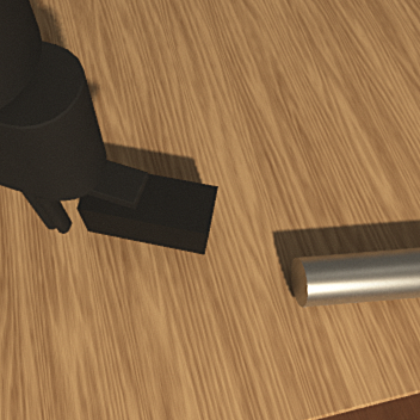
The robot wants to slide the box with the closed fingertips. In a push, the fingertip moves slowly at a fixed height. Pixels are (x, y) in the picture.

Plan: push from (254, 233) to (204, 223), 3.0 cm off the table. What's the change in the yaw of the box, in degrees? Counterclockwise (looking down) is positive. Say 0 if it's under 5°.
0
